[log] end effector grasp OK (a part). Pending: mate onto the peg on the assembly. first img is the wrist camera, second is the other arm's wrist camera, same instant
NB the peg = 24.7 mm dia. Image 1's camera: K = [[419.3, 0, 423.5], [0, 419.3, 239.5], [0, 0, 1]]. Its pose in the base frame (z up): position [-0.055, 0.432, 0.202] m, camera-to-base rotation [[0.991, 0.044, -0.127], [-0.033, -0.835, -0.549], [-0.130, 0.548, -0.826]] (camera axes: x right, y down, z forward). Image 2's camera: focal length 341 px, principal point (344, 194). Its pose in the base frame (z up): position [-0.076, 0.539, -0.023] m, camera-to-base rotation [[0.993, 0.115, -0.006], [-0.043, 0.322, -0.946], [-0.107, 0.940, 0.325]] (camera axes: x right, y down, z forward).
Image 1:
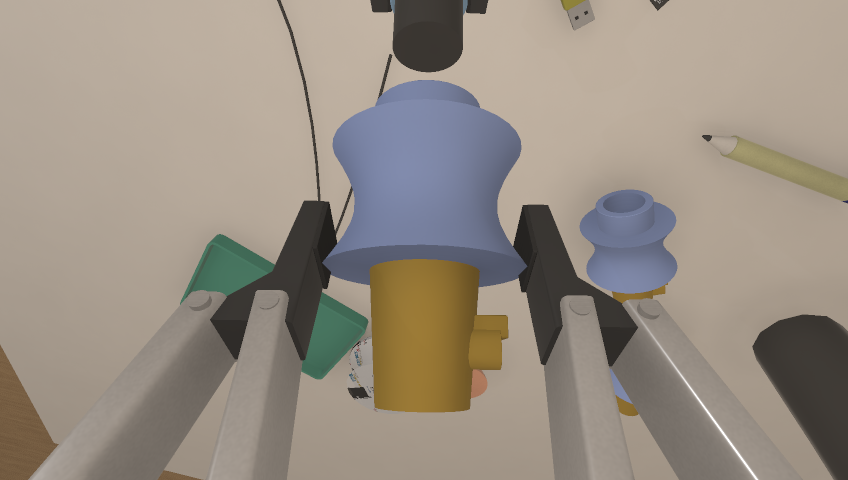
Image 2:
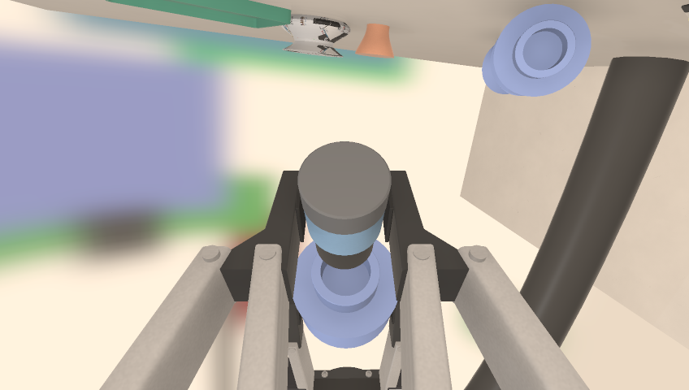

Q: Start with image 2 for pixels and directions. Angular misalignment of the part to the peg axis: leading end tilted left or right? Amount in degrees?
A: 0°
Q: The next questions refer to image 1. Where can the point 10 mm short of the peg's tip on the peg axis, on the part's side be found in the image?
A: (427, 73)
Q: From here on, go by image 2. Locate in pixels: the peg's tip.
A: (344, 241)
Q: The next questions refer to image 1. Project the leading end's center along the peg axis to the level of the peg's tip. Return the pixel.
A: (429, 42)
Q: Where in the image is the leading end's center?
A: (427, 113)
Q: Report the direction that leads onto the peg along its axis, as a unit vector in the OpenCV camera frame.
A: [0.02, -0.96, 0.29]
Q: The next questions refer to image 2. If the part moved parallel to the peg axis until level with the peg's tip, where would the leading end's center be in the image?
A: (345, 248)
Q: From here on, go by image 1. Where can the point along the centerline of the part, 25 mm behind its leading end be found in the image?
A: (426, 184)
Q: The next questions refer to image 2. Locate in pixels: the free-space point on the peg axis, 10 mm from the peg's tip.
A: (344, 250)
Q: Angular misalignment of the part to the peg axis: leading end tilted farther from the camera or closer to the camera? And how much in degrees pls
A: 0°
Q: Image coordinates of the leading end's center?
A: (345, 270)
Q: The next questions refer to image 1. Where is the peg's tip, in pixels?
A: (427, 48)
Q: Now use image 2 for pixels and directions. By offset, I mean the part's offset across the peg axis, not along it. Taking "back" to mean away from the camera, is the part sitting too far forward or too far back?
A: too far forward
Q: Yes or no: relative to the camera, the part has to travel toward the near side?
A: No
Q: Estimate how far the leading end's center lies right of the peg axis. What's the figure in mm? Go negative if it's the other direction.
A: +0.6
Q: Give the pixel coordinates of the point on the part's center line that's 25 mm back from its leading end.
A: (345, 285)
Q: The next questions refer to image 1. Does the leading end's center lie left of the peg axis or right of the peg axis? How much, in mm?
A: 0.5 mm right
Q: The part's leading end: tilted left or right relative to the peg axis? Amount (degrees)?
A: 0°
